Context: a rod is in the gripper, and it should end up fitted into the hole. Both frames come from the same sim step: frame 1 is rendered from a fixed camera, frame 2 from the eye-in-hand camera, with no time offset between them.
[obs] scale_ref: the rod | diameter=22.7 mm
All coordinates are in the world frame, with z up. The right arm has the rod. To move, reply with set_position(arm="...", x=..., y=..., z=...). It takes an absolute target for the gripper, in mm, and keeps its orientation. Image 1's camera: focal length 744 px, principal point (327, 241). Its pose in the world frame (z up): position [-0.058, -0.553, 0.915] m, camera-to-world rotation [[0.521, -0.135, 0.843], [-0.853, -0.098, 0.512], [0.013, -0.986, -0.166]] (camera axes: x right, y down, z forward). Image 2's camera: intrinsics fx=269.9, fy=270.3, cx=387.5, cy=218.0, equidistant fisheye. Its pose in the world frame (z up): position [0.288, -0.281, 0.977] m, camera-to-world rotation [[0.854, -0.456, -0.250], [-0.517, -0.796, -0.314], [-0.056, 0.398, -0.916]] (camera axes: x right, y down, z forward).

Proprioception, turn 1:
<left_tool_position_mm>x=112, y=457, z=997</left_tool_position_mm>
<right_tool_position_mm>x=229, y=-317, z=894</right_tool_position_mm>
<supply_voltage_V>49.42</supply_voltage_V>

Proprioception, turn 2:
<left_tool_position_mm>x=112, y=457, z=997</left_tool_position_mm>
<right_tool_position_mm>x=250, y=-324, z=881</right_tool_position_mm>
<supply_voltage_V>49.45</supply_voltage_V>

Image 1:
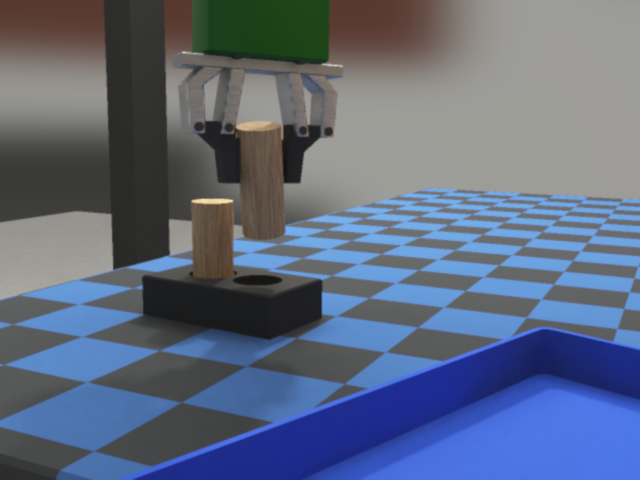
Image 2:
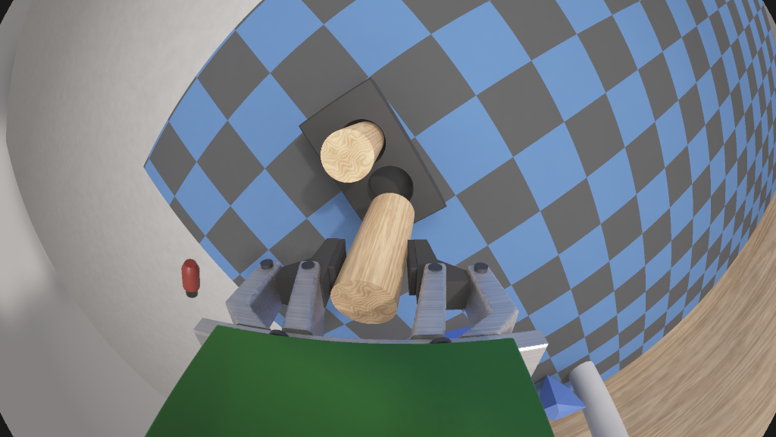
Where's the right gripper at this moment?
x=250, y=-324, z=881
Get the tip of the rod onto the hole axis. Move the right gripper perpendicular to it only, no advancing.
set_position(arm="right", x=251, y=-319, z=881)
